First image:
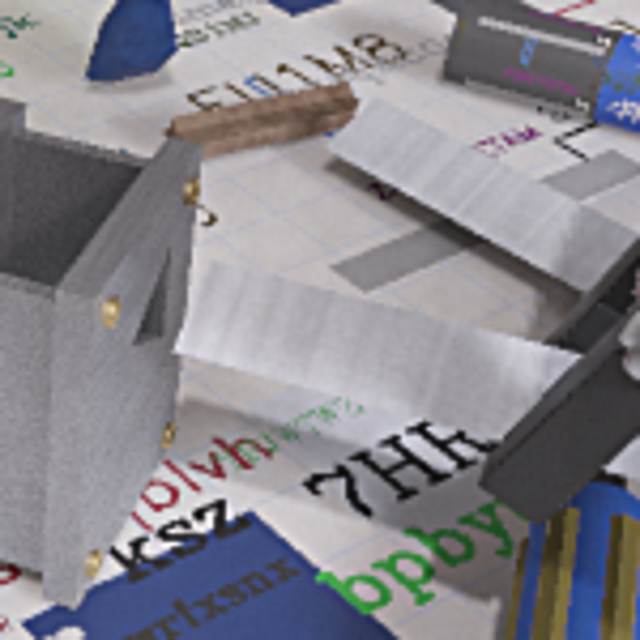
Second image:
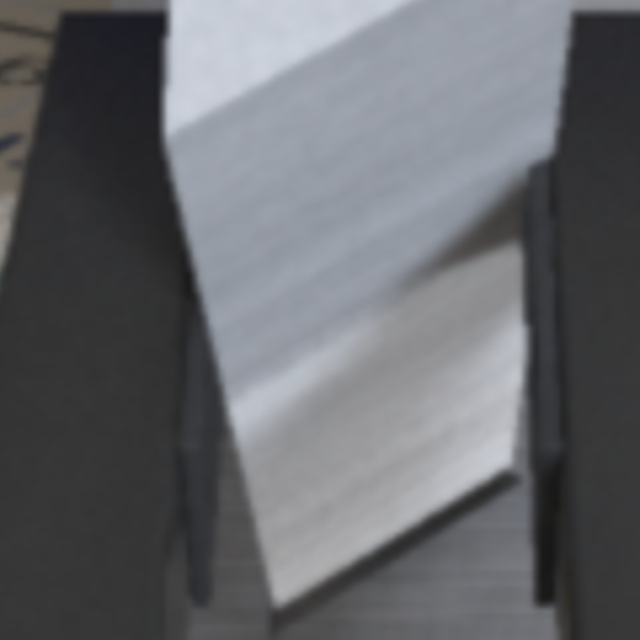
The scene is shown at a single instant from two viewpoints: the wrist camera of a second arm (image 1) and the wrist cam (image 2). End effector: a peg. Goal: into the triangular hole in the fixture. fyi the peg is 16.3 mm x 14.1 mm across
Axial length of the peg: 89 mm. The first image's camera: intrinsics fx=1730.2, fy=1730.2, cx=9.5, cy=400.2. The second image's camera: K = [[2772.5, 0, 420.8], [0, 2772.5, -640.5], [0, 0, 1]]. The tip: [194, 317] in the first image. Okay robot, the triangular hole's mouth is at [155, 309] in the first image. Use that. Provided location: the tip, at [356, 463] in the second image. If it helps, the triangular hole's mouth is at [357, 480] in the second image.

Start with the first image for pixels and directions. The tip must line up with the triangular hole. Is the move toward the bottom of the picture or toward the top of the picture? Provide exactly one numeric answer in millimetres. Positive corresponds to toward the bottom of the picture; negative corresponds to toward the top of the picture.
0.2
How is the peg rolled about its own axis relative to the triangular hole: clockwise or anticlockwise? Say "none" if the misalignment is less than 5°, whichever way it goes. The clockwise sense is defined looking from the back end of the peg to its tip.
none
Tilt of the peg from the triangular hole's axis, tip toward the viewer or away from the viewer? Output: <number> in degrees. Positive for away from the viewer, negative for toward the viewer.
0.1
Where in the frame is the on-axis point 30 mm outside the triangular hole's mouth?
[342, 359]
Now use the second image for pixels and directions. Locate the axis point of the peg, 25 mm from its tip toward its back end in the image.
[348, 362]
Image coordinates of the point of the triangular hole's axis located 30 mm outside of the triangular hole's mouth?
[347, 361]
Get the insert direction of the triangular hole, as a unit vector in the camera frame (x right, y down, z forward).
[0.00, 0.55, 0.83]
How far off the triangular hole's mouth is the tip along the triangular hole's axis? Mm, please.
6.3 mm
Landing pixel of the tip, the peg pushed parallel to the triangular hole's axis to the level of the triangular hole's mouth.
[358, 485]
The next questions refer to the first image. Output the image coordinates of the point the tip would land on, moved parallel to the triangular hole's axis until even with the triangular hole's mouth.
[155, 307]
